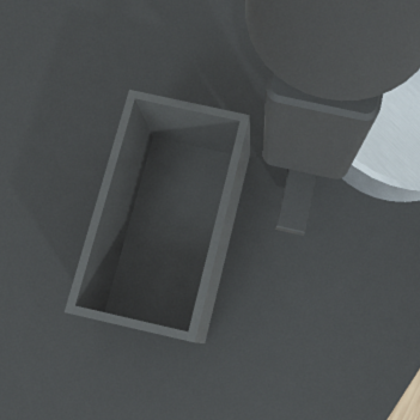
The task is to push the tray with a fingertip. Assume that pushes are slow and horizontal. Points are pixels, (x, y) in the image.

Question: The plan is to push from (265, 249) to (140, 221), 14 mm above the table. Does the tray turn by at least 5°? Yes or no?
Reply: No
